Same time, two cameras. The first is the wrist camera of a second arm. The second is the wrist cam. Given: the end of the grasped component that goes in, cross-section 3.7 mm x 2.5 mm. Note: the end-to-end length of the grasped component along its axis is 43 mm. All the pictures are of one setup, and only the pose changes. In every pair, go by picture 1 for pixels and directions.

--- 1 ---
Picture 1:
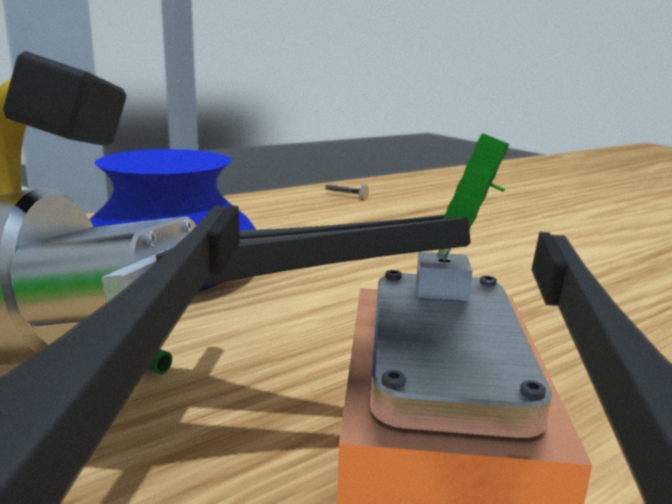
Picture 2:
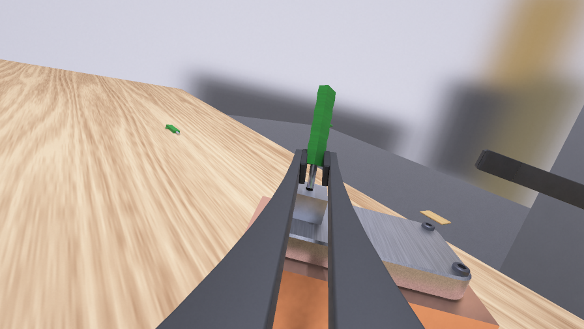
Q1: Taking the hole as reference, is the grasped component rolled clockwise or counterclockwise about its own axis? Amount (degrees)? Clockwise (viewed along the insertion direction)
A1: Clockwise, 29°
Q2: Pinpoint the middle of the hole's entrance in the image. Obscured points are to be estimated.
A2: (444, 260)
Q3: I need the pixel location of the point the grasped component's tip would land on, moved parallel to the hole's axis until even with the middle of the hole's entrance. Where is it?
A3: (440, 260)
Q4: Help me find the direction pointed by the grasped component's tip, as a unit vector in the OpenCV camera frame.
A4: [-0.36, 0.89, 0.27]
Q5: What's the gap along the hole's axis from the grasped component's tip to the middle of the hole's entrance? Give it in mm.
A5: 1 mm

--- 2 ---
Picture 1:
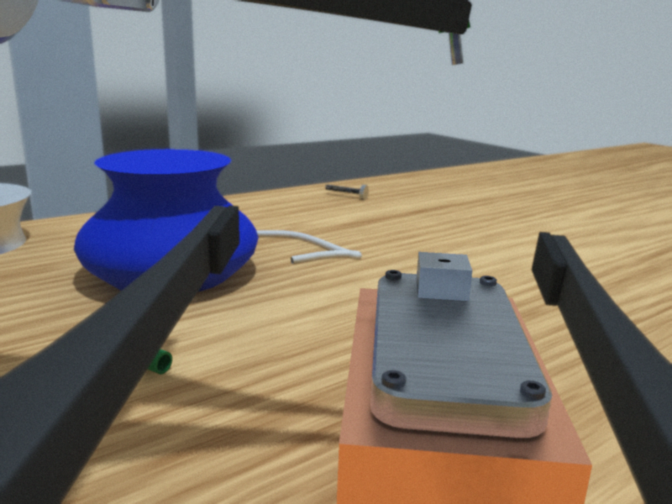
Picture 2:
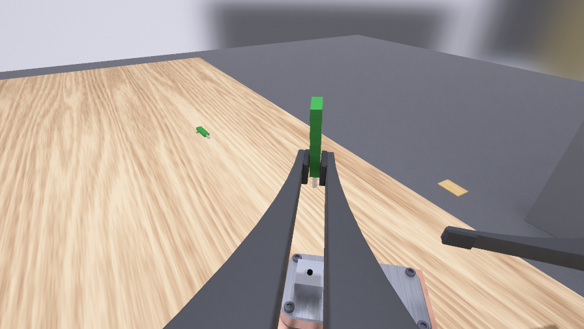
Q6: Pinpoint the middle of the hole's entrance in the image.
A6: (444, 260)
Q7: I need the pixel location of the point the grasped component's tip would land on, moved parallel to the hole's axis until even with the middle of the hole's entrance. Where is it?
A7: (439, 259)
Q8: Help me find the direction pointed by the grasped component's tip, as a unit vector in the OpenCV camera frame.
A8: [0.16, 0.95, 0.28]
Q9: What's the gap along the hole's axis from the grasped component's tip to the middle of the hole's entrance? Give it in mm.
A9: 64 mm

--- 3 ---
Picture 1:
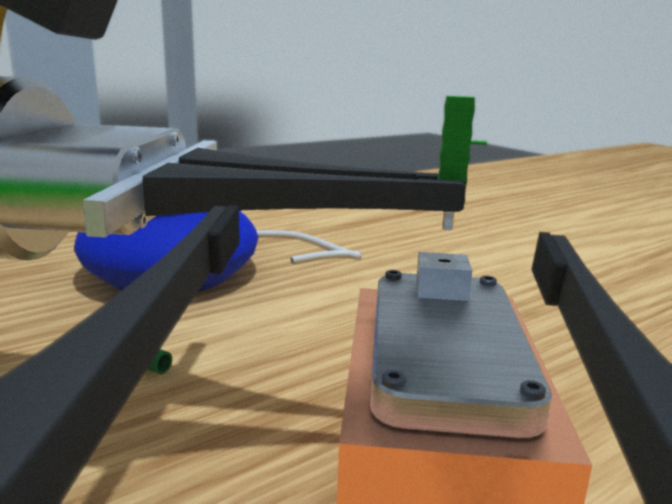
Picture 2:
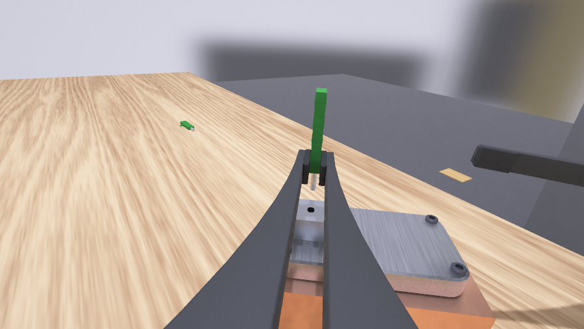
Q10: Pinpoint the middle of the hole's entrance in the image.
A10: (444, 260)
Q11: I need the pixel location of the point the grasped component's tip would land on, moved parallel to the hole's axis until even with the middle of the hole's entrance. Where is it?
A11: (444, 260)
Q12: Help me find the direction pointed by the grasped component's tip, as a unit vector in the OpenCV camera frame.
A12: [-0.03, 0.95, 0.32]
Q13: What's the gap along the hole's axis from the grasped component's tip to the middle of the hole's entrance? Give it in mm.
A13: 11 mm
